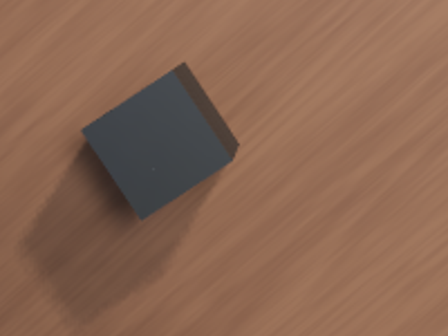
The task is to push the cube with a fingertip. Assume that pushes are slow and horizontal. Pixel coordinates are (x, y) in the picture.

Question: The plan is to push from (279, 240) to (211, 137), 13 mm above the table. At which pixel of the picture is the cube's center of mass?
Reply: (164, 137)

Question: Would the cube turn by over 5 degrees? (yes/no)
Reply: yes
